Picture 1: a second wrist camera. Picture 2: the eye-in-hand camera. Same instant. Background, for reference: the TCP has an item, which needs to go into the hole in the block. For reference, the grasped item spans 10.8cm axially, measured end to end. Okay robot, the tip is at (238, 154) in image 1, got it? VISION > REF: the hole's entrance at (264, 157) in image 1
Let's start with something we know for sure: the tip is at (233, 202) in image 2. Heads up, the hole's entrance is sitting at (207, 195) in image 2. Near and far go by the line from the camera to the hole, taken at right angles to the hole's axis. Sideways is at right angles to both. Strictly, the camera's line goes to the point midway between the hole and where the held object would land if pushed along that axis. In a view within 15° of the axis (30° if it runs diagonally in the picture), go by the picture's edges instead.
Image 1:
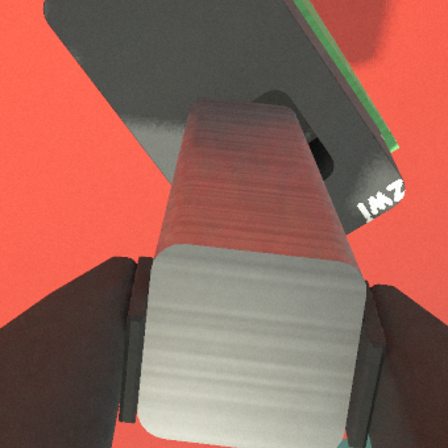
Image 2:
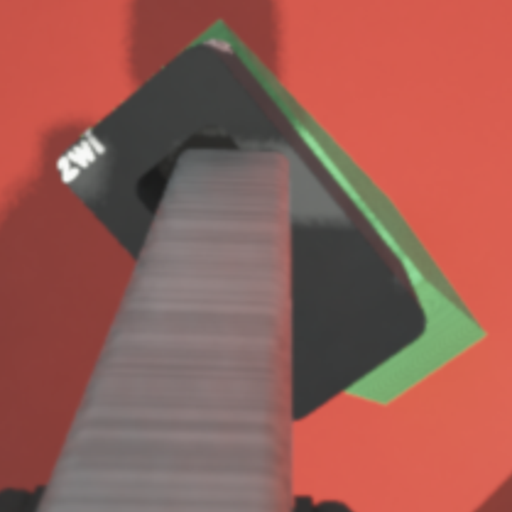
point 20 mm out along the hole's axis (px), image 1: (267, 190)
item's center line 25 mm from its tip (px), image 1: (240, 180)
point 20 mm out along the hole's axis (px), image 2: (196, 219)
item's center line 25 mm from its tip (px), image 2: (225, 251)
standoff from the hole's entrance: 2.0 mm
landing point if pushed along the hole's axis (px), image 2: (234, 200)
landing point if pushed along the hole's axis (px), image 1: (238, 151)
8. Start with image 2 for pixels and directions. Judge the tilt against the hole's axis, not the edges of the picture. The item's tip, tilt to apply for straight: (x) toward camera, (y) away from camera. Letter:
y
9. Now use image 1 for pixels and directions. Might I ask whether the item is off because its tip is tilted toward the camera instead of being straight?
No
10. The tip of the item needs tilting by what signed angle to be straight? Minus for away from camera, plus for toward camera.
+8.0°
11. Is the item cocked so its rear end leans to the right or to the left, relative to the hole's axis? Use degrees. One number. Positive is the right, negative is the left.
0.5
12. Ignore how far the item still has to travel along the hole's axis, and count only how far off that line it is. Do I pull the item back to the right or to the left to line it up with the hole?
right
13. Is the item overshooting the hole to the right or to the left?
left
